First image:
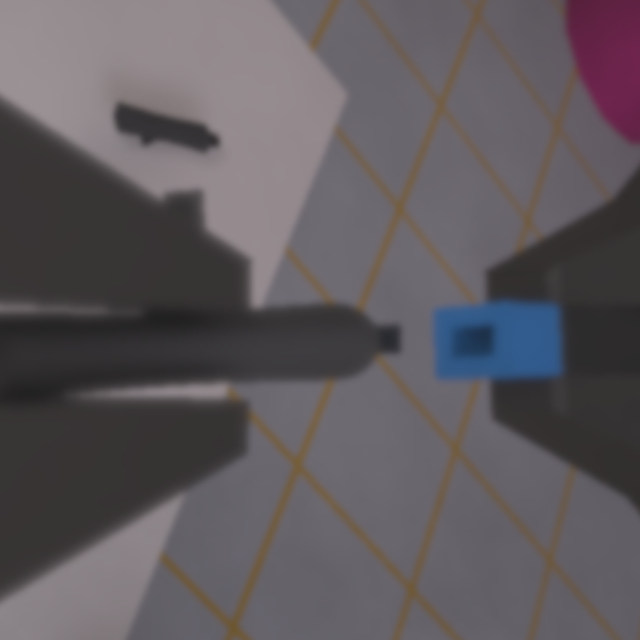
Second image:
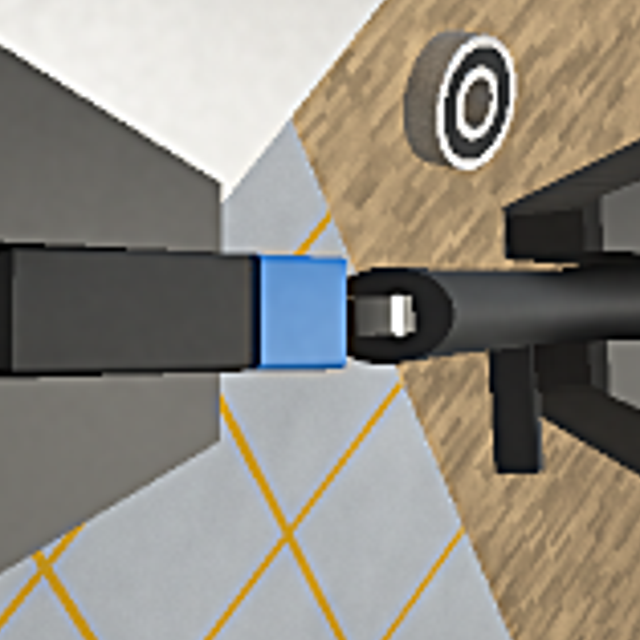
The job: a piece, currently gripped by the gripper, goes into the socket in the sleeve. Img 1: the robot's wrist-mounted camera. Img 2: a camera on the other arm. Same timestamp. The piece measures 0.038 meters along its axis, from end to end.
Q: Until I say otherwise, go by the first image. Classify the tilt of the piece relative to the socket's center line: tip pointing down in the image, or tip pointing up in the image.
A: Up
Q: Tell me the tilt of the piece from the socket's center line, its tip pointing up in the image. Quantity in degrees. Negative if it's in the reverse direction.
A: 2.0
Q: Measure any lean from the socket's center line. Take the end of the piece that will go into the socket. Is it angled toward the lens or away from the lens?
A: Toward the lens
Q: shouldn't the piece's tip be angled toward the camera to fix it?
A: no
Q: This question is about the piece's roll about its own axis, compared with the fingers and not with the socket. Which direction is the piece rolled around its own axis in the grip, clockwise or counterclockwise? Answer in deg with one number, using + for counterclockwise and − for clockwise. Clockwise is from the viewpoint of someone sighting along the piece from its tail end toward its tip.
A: 0.5
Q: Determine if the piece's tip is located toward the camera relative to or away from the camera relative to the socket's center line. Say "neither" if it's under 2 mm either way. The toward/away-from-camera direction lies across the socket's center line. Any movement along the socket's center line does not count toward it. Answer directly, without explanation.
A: Away
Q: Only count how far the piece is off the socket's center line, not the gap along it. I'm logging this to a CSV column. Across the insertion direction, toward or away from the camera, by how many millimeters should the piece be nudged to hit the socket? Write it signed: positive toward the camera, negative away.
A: 3.1
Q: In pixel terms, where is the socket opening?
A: (472, 341)
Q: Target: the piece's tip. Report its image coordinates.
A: (383, 339)
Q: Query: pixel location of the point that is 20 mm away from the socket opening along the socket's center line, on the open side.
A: (308, 339)
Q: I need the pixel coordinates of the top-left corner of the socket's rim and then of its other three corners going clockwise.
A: (450, 327), (493, 324), (495, 355), (452, 358)
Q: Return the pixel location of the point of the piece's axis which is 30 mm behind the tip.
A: (70, 353)
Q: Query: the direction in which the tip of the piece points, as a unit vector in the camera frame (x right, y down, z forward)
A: [0.70, -0.04, 0.71]
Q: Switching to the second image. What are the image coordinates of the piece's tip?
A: (327, 318)
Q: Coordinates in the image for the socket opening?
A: (289, 312)
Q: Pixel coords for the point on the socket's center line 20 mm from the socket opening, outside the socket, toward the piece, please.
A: (502, 314)
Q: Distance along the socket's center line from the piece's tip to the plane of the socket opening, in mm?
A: 7.3 mm
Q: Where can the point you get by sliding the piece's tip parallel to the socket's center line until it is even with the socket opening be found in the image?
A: (242, 318)
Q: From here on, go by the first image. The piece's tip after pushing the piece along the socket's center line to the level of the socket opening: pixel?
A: (439, 339)
